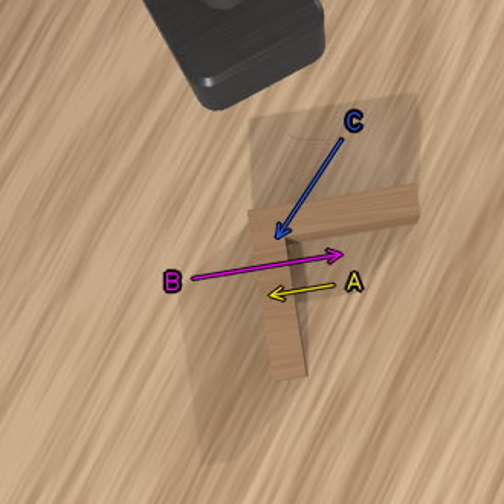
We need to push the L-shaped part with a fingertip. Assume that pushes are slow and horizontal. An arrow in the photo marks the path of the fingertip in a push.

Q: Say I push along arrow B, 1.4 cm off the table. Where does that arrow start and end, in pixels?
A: From (193, 278) to (340, 254)

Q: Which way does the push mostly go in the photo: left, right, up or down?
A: right

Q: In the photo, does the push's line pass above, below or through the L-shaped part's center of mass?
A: Through it

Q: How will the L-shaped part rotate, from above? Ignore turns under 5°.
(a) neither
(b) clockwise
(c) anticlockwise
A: a
